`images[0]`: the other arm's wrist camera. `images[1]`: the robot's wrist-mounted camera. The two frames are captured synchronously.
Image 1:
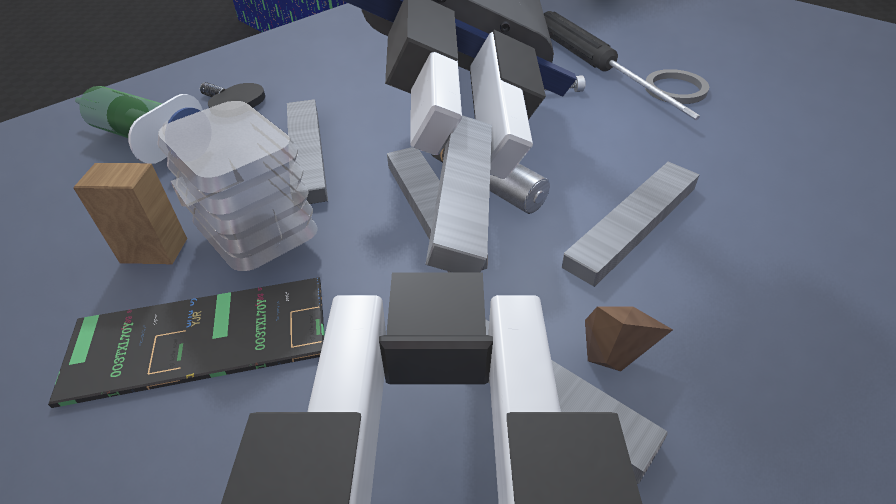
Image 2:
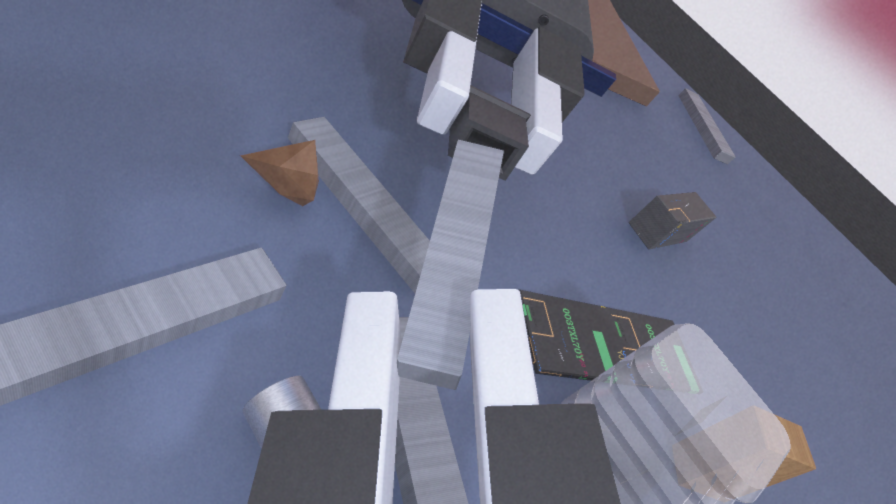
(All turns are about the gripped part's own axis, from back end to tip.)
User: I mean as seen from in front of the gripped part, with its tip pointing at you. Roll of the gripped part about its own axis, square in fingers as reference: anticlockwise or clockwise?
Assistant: Anticlockwise
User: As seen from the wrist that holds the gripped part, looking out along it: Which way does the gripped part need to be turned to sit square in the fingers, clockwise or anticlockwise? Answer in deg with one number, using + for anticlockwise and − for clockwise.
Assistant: 9
